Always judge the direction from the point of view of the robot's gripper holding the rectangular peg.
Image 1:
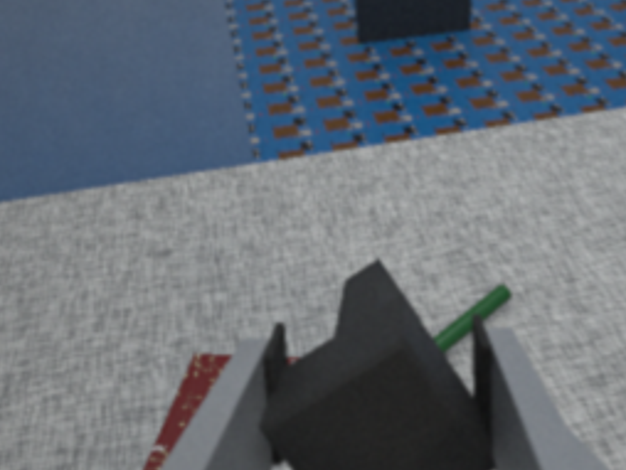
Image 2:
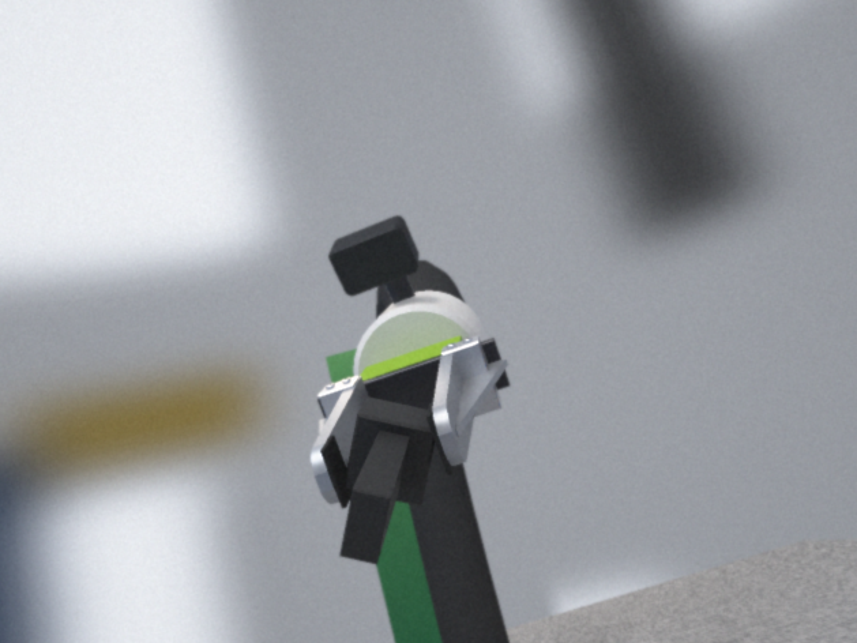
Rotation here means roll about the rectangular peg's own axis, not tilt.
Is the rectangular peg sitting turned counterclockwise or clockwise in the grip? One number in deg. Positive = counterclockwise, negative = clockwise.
31

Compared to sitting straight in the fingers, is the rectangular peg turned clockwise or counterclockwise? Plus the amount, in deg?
31° counterclockwise
